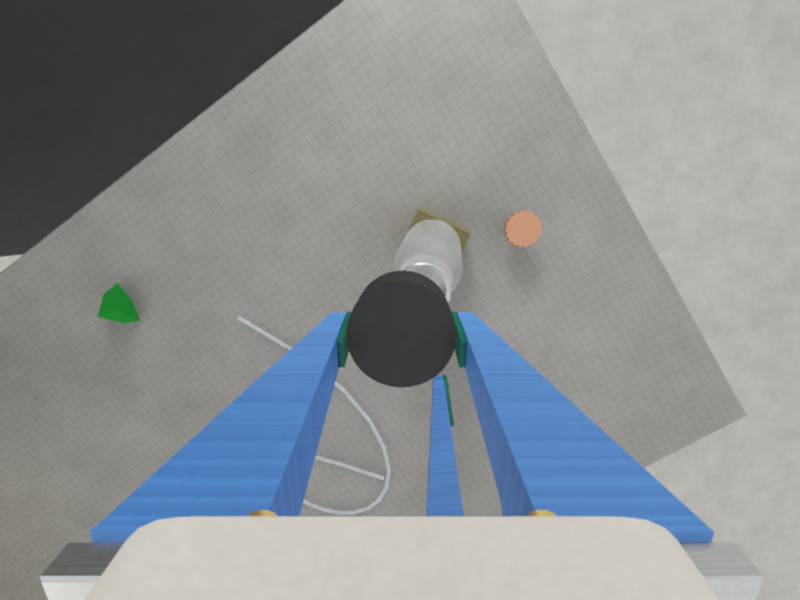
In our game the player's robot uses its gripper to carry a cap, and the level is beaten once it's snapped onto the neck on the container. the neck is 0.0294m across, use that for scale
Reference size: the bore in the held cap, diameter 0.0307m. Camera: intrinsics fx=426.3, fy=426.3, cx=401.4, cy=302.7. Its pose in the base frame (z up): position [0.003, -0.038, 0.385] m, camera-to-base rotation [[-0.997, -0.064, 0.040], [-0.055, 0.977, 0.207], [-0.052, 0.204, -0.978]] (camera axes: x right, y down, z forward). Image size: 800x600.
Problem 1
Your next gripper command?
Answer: Swing the cap's tail end 3° to the left and 7° away from the viewer, pivoting on its leading end. Move the cap 5.5 mm to the right and 7.9 mm away from the viewer. Then slide it straight on.

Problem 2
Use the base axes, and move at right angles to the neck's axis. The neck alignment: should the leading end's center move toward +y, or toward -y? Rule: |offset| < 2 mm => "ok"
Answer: +y

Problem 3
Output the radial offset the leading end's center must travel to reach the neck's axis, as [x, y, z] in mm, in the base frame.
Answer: [-4.0, 8.7, -1.0]

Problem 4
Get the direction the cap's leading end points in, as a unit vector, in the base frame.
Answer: [0.03, -0.02, -1.00]
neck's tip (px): (422, 291)
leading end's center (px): (402, 317)
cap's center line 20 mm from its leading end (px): (401, 332)
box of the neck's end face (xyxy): [395, 264, 450, 316]
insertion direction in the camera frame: [0.11, -0.33, 0.94]
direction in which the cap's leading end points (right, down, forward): [0.02, -0.22, 0.97]
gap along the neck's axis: 60.1 mm
